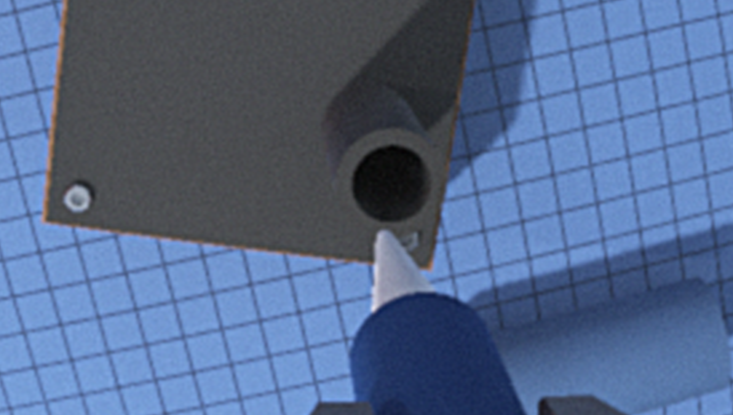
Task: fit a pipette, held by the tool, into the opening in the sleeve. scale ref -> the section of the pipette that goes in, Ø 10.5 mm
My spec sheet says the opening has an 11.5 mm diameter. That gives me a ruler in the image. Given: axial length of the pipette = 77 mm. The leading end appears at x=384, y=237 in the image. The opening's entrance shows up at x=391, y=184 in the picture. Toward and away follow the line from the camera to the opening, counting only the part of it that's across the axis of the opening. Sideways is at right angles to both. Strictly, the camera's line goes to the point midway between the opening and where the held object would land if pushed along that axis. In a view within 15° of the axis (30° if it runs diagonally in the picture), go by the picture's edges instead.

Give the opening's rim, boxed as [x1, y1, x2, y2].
[351, 144, 431, 222]
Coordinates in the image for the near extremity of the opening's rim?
x=377, y=147
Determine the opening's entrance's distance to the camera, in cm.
17.7 cm
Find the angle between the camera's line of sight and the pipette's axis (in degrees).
19.9 degrees
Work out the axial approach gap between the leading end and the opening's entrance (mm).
17 mm
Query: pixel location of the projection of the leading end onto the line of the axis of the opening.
x=405, y=215
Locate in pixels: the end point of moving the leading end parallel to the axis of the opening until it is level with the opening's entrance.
x=373, y=204
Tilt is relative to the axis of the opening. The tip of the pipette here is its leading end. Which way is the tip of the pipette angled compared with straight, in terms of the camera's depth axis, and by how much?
Toward the camera, 2.1°
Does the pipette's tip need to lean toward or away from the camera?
It needs to lean away from the camera.
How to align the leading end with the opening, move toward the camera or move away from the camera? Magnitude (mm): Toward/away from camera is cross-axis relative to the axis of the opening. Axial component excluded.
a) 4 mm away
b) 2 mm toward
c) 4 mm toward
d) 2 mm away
b
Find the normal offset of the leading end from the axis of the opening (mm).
4 mm
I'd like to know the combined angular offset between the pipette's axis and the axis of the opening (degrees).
2.2 degrees
